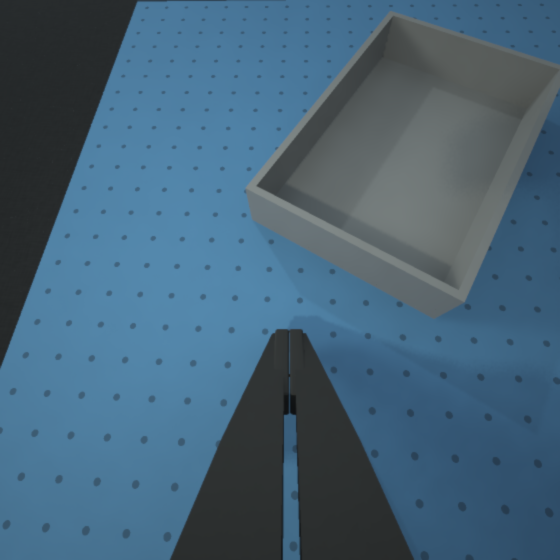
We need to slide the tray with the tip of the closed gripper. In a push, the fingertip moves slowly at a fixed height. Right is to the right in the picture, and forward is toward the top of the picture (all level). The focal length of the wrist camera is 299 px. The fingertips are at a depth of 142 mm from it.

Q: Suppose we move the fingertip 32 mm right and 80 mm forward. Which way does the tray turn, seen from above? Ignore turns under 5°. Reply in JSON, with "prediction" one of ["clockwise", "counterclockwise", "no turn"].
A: {"prediction": "clockwise"}
